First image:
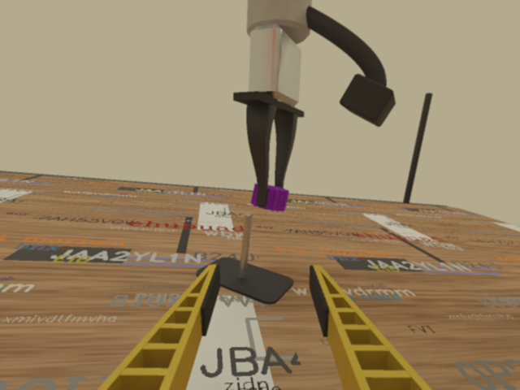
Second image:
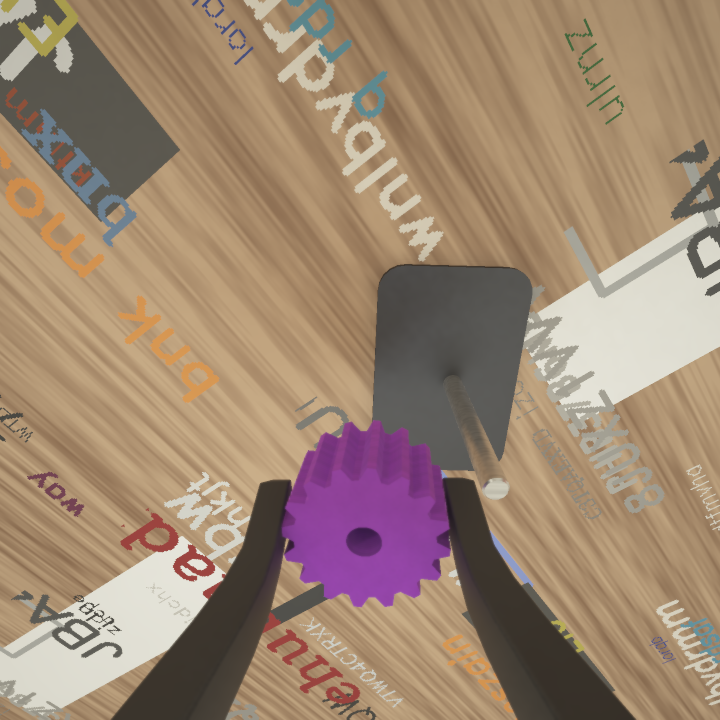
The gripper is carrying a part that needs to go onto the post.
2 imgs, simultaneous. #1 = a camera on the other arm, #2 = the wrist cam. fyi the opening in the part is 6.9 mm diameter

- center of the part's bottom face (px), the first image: [267, 206]
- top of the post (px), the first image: [248, 214]
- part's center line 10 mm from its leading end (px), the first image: [269, 196]
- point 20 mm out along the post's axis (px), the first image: [251, 190]
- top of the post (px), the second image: [496, 490]
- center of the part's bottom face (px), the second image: [370, 484]
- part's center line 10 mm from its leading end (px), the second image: [367, 512]
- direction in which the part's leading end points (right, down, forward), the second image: [0.09, -0.33, 0.94]
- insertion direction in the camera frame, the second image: [0.00, -0.40, 0.92]
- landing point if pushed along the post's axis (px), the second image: [370, 478]
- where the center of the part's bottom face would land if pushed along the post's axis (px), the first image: [267, 209]

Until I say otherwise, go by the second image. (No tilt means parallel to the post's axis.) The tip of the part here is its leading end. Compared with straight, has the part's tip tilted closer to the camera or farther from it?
Farther from the camera.

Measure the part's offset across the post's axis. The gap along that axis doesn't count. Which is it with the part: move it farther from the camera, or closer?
Move it farther from the camera, 10.5 mm.

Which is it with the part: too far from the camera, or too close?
Too close to the camera, 10.5 mm.

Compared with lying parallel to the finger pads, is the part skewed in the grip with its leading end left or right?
right

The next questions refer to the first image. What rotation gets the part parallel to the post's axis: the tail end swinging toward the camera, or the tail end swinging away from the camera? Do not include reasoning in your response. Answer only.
toward

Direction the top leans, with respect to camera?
Away from the camera.

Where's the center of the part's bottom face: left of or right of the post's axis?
right

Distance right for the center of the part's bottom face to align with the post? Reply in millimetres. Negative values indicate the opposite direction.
-15.7
